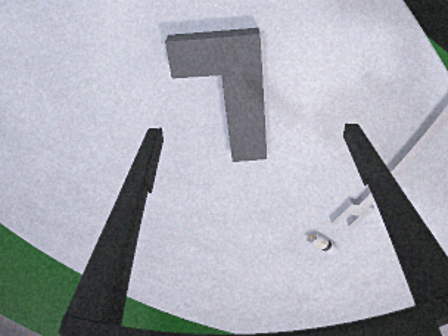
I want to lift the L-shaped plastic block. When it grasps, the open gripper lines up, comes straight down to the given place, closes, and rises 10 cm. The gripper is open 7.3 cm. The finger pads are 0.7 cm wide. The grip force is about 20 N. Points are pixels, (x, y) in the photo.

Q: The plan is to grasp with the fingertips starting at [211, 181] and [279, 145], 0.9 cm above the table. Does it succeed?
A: No
